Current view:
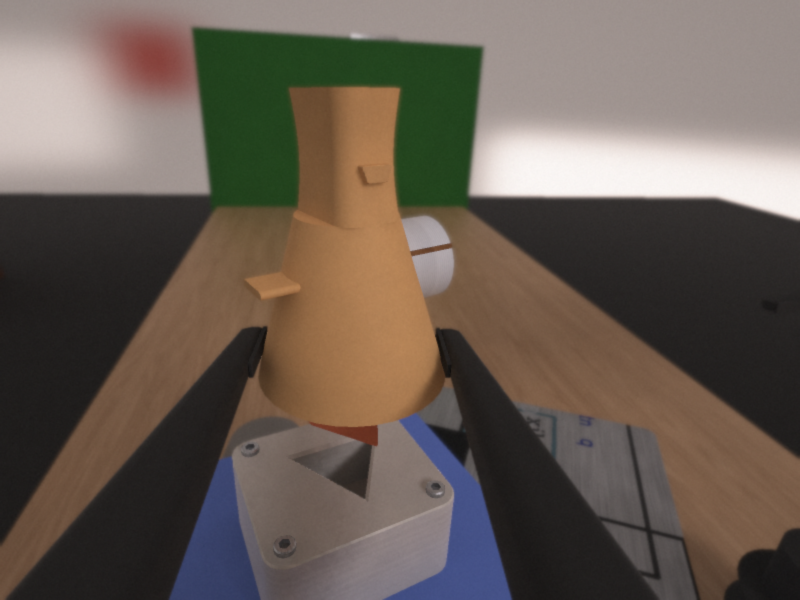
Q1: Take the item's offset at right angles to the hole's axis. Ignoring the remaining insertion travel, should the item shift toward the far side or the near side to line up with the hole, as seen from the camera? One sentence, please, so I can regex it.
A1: It should shift toward the far side.

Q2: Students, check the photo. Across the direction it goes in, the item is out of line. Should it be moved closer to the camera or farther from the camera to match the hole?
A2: Farther

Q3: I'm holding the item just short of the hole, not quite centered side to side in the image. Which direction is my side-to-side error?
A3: Rightward.

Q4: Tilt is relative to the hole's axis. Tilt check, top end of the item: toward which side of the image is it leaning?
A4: Left

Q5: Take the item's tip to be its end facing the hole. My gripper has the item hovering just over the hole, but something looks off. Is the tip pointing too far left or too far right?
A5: Too far right.

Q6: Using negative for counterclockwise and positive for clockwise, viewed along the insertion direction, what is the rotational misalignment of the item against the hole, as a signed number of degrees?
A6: -6.7°

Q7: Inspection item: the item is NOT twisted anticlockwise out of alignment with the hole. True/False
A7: False

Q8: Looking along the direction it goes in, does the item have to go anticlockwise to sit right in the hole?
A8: No
